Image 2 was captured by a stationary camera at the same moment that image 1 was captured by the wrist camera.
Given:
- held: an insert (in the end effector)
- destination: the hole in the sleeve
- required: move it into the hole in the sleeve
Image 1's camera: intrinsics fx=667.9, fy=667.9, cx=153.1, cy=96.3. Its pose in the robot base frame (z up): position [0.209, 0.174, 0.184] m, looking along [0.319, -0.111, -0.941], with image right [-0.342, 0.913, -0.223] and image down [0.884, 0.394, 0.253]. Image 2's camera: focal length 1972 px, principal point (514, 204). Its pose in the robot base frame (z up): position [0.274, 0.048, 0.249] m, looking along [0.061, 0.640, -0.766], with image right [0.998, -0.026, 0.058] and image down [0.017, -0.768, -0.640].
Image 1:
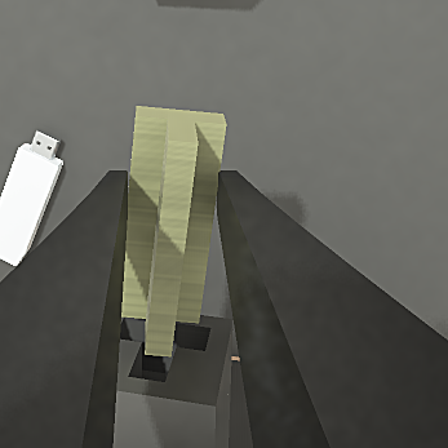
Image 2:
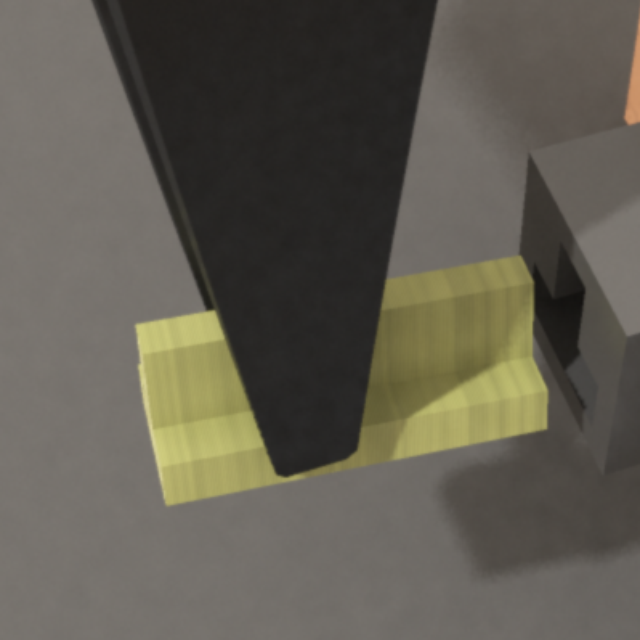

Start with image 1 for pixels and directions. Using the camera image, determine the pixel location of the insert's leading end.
(157, 327)
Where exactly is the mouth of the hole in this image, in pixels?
(157, 348)
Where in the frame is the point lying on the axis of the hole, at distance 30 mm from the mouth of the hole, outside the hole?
(157, 207)
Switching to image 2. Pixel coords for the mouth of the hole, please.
(566, 315)
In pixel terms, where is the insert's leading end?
(526, 325)
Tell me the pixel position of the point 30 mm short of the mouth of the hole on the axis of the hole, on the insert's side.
(309, 390)
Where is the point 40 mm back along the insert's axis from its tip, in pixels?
(165, 394)
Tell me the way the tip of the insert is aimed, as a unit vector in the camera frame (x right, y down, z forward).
[0.96, -0.17, 0.23]
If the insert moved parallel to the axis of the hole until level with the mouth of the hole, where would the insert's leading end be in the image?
(566, 314)
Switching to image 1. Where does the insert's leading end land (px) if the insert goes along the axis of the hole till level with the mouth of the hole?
(157, 349)
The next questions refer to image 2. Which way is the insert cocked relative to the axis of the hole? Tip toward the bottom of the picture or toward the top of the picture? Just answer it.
down
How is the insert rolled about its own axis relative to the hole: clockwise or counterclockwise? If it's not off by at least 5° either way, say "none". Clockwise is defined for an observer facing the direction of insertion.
counterclockwise
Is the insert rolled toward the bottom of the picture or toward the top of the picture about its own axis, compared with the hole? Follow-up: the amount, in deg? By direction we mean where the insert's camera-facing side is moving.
up, 13°
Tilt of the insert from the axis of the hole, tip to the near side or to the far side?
near side
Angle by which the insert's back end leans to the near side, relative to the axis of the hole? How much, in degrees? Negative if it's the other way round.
-2
